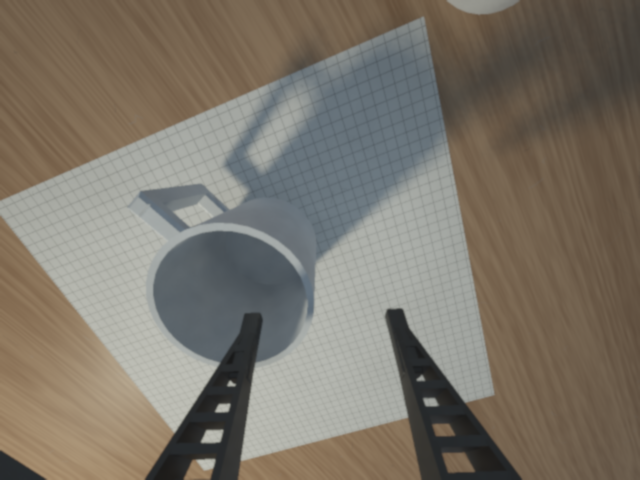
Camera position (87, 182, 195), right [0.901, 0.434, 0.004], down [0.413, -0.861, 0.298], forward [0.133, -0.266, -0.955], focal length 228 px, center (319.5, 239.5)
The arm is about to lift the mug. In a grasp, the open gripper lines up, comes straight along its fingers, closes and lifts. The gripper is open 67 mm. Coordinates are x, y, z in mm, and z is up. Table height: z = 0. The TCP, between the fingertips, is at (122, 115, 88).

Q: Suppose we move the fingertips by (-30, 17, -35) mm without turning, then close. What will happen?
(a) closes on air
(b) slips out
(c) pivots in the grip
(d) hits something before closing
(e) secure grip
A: e

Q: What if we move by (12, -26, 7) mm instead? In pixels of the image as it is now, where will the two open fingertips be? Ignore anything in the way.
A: (262, 368) and (383, 364)

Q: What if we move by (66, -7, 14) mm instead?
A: (366, 386) and (492, 383)
